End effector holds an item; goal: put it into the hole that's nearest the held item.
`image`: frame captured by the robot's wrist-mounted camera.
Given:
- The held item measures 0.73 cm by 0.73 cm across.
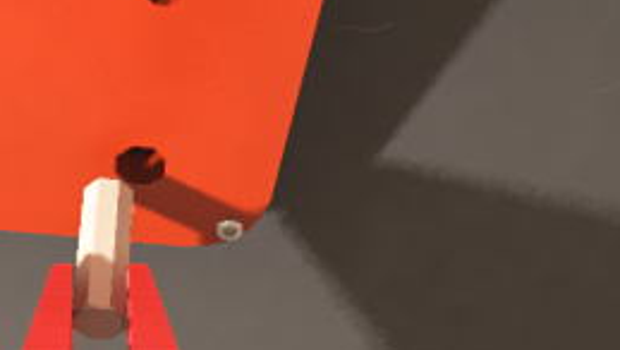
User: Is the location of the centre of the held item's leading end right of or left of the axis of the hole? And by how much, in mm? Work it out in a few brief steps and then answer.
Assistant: Tip at (109, 195), hole at (140, 167)
Gap along the axis ≈ 5.3 mm
Pushed straight in, it lands at (110, 172)
Its miss has a component of 29.8 px left
Scale that way ≈ 6.41 px/mm
Offset = 29.8 / 6.41 = 4.6 mm
So: 4.6 mm left

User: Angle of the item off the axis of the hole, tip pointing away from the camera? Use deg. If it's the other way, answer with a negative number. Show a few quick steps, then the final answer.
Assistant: Tip at (109, 195)
20 mm back along its center line: (100, 295)
If it were straight, that would be at (101, 291)
The difference has a component of 3.7 px farther from the camera
At about 4.82 px/mm, that's 3.7 / 4.82 = 0.8 mm
Its rear end leans asin(0.8 / 20) = 2° that way, so its tip points closer to the camera
So: -2

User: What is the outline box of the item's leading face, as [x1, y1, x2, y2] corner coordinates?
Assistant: [85, 177, 133, 212]

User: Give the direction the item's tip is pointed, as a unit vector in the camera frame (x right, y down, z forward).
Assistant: [0.06, -0.76, 0.64]

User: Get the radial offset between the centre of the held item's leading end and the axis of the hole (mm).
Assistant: 4.8
